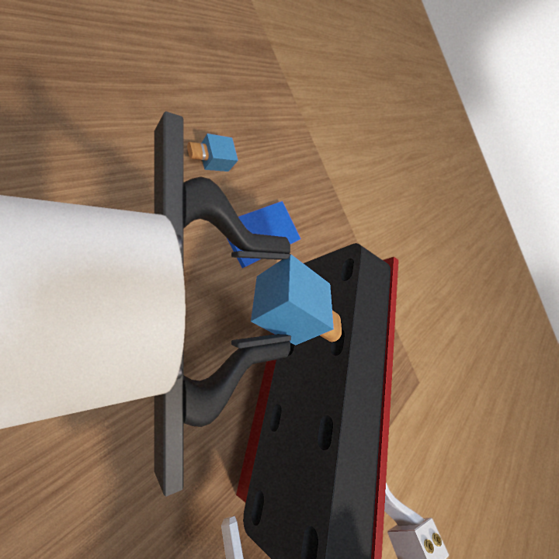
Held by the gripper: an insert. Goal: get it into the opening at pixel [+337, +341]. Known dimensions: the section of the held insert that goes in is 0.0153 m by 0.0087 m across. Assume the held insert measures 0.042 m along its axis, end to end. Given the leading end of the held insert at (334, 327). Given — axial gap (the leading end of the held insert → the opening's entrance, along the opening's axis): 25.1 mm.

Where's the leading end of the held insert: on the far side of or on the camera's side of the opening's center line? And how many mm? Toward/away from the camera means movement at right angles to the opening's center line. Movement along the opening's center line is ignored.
20.8 mm to the camera's side

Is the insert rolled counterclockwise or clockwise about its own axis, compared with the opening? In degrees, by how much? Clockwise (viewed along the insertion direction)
18 degrees counterclockwise

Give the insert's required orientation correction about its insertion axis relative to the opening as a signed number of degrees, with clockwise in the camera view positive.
18°

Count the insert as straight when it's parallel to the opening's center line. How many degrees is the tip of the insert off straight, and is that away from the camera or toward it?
3°, away from the camera

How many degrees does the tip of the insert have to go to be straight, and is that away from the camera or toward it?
3°, toward the camera

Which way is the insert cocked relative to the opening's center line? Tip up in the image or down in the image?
Down

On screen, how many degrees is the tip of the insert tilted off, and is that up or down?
6°, down

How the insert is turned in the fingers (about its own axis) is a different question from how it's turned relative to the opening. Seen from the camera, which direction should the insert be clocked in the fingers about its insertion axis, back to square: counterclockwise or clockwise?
clockwise

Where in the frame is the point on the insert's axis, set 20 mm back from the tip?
(306, 310)

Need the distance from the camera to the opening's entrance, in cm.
17.6 cm

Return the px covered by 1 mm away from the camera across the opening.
1.2

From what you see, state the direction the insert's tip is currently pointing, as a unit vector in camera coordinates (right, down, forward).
[0.71, 0.48, 0.51]

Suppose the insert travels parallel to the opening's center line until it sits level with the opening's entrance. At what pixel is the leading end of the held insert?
(367, 342)
